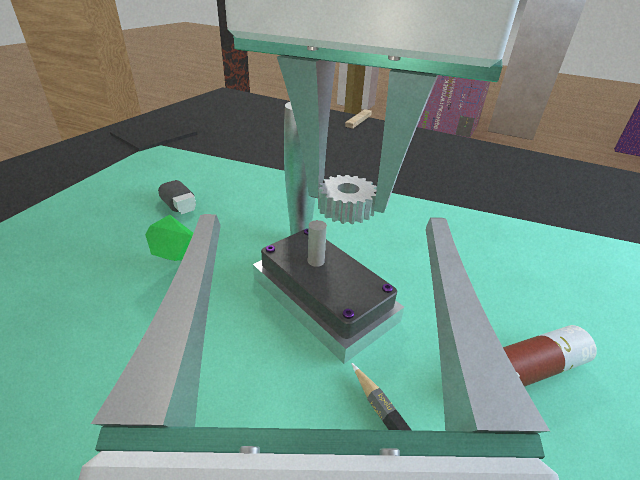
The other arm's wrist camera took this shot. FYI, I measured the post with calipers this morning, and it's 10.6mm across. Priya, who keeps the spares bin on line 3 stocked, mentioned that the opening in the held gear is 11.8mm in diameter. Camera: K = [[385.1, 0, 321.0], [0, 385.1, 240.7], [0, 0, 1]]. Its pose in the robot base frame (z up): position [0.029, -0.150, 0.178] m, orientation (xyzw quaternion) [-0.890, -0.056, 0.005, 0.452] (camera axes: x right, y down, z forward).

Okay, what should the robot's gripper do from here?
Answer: Move the held gear 0.0156 m left and 0.0040 m to the far side. Then guide it straight on.
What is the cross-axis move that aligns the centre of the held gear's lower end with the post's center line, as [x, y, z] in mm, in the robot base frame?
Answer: [-15.8, 3.3, 0.0]
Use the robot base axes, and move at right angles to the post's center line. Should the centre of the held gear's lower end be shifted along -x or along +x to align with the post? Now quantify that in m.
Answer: 0.0158 m -x
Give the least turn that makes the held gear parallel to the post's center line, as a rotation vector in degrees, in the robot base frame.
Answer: [0, 0, 0]
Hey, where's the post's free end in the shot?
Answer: (317, 225)
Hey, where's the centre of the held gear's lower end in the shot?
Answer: (346, 208)
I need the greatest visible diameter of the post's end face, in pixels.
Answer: 18
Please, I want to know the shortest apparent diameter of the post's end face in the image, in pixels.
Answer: 10
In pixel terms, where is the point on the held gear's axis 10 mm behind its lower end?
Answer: (348, 192)
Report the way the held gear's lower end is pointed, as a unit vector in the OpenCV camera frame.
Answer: [-0.04, 0.81, 0.59]
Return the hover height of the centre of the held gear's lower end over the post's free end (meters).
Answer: 0.0151
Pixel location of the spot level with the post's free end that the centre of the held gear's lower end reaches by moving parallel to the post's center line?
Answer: (344, 230)
